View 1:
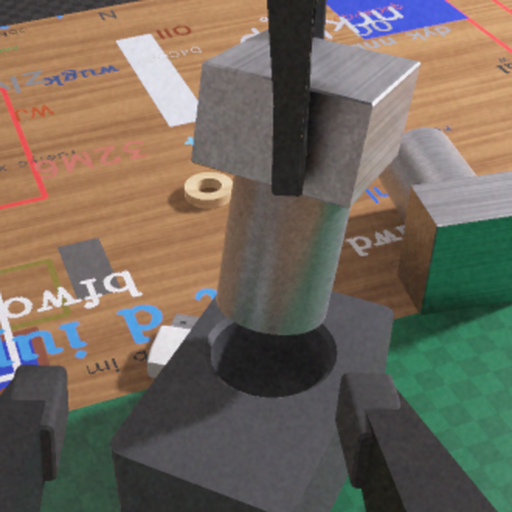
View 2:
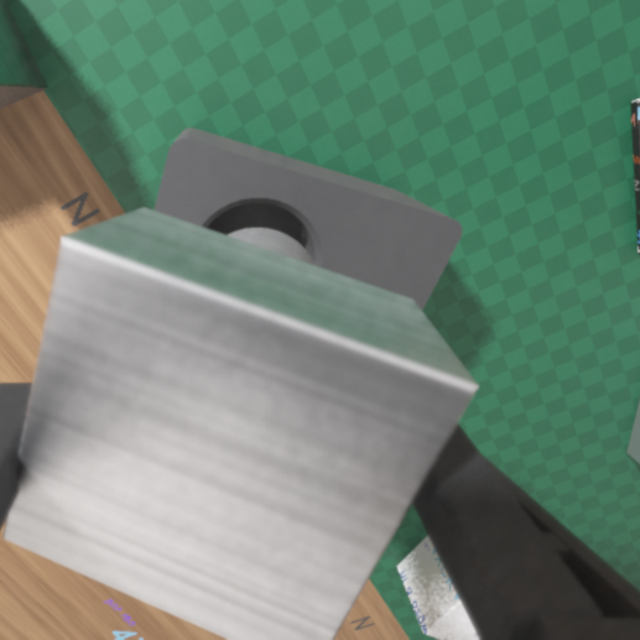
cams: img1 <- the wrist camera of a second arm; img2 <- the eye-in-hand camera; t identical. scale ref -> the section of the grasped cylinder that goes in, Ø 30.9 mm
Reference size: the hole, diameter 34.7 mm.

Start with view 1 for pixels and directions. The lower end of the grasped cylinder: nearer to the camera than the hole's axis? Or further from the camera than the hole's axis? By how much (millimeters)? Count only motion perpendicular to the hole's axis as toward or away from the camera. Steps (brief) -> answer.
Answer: View 1: tip at [270, 304], hole at [270, 349]
View 2: tip at [257, 288], hole at [255, 263]
Let g be the gap along the axis, d the offset away from view 1's camera, and s the offset to the right in view 1
s ≈ -0.2 mm
In view 1 it looks 12.7 mm out along the axis: 0.72 g + 0.7 d = 12.7
In view 2 it looks -1.2 mm across the axis (right is positive): -0.98 d + 0.18 s = -1.2
Solving: g = 16.5 mm, d = 1.2 mm
Answer: Further, 1.2 mm
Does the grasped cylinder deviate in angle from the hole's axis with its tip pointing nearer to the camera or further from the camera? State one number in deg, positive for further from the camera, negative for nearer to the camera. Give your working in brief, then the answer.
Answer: Tip at [270, 304]
50 mm back along its center line: [303, 131]
If it were straight, that would be at [275, 146]
The difference has a component of 20.1 px further from the camera
At about 2.19 px/mm, that's 20.1 / 2.19 = 9.2 mm
Its rear end leans asin(9.2 / 50) = 11° that way, so its tip points nearer to the camera
Answer: -11
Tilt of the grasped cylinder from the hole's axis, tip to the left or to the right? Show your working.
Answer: Tip at [270, 304]
50 mm back along its center line: [303, 131]
If it were straight, that would be at [275, 146]
The difference has a component of 27.4 px to the right
At about 4.15 px/mm, that's 27.4 / 4.15 = 6.6 mm
Its rear end leans asin(6.6 / 50) = 8° that way, so its tip points to the left
Answer: Left
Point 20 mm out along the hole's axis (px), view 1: [272, 297]
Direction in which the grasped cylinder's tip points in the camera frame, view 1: [-0.10, 0.82, 0.57]
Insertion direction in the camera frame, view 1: [0.05, 0.71, 0.70]
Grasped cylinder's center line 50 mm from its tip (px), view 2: [224, 392]
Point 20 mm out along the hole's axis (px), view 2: [263, 292]
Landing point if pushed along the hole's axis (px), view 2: [251, 264]
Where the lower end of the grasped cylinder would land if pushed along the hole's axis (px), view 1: [269, 346]
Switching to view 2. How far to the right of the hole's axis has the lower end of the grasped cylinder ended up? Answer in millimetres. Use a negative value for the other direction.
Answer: -1.2
